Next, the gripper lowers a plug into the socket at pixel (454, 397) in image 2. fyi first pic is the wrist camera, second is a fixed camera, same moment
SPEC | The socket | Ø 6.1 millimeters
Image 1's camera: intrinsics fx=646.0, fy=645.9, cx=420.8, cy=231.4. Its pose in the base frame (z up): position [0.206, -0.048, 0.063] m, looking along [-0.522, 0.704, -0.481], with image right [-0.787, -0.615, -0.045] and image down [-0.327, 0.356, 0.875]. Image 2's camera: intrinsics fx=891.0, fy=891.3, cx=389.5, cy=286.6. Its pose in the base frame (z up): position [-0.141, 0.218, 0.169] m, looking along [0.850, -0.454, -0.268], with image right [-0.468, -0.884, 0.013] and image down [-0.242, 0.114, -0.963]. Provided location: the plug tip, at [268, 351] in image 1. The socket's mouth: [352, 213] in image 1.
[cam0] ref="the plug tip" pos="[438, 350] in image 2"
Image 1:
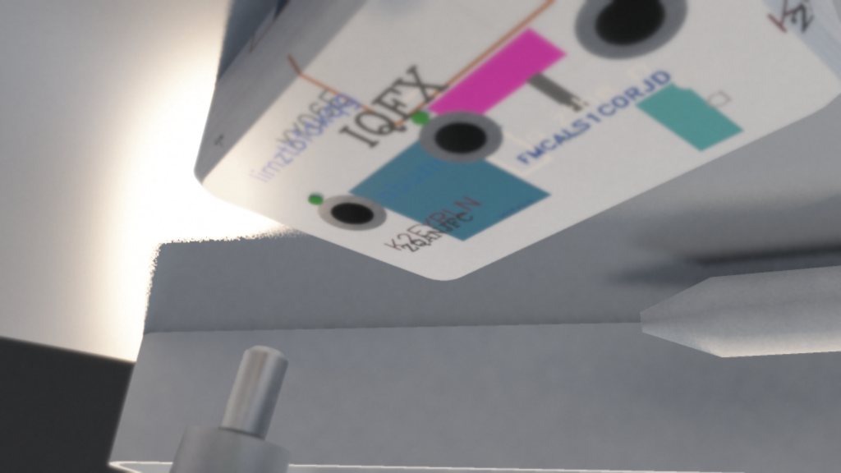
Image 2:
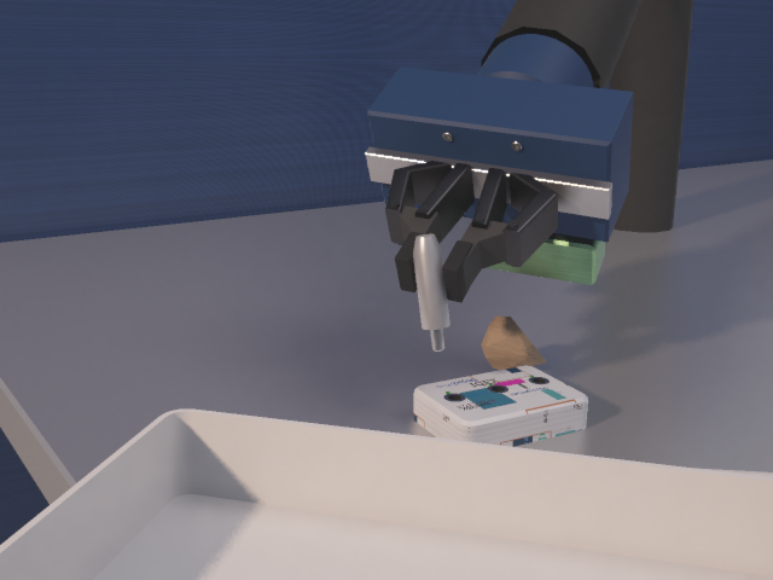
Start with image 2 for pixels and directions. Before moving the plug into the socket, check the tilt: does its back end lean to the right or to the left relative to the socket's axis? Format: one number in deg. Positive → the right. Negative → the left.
-8
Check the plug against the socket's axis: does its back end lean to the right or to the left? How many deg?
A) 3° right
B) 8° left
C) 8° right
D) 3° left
B
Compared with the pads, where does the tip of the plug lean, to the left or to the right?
Right
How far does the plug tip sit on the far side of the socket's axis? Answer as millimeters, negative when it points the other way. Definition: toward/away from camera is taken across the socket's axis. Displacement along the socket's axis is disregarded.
3.5
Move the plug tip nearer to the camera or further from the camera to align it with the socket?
Nearer
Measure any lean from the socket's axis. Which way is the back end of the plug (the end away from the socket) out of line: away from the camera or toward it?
Away from the camera
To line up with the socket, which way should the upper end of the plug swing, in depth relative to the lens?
Toward the lens
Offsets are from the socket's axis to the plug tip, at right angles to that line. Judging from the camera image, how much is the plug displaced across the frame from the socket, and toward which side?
7.6 mm toward the left
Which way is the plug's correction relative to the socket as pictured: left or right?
Right
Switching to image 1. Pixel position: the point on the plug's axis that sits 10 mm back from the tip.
[242, 432]
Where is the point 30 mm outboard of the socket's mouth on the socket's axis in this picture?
[327, 433]
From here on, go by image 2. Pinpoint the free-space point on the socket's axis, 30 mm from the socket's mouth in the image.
[456, 333]
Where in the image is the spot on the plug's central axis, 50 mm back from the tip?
[425, 238]
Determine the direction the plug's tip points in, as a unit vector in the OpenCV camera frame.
[0.12, 0.97, 0.20]
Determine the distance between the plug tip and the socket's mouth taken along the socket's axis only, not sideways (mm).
20.6 mm
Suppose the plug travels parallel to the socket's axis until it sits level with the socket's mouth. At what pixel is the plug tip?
[437, 393]
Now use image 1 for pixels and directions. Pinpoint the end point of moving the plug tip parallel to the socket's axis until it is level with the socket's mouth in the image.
[292, 208]
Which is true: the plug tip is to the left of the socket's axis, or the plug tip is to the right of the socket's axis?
Left
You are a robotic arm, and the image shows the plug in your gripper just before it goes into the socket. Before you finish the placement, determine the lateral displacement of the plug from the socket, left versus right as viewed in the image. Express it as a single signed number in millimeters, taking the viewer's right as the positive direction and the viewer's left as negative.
-8.3 mm
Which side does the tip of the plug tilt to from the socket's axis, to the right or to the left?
Right
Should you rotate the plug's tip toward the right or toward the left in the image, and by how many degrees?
Toward the left, 9°
